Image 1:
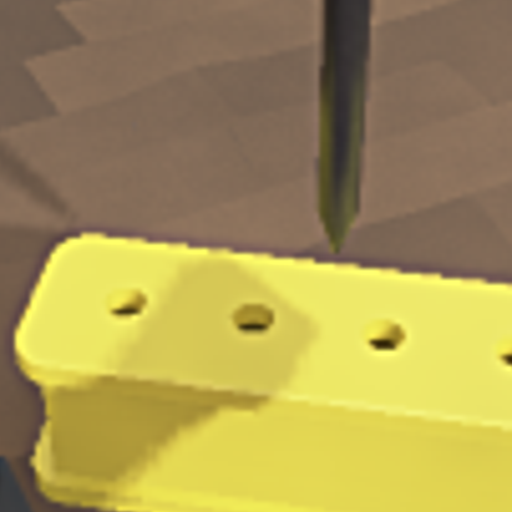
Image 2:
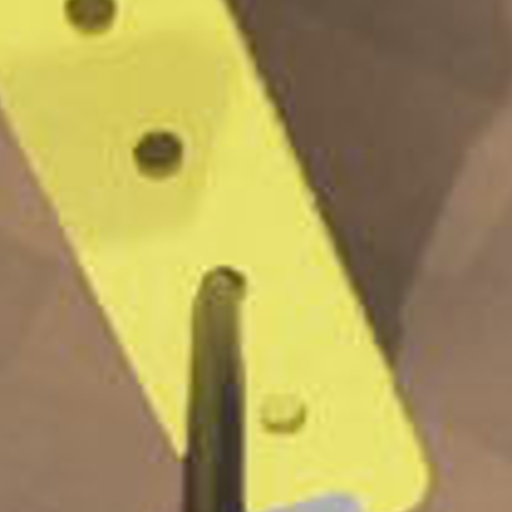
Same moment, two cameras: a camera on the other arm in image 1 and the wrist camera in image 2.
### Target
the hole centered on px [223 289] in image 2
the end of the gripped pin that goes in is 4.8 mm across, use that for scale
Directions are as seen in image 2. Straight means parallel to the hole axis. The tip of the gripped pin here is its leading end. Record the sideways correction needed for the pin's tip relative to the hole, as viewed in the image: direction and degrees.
Left, 6°
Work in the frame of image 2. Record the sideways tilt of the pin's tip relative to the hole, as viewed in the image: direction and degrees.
Right, 6°
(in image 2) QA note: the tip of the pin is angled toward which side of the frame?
Right
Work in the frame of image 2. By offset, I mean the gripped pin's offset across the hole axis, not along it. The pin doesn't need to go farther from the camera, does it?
Yes, it does.
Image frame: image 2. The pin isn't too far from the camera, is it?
No, it isn't.
